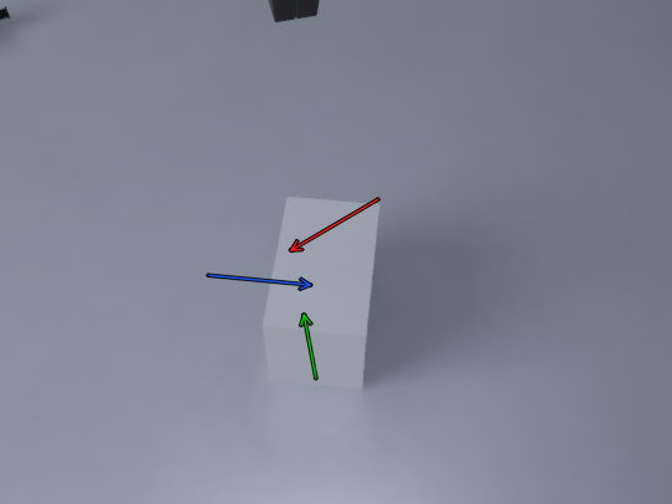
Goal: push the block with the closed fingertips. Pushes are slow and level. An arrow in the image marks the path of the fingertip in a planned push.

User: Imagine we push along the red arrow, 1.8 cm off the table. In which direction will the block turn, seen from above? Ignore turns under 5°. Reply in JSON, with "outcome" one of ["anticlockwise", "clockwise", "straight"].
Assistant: {"outcome": "anticlockwise"}
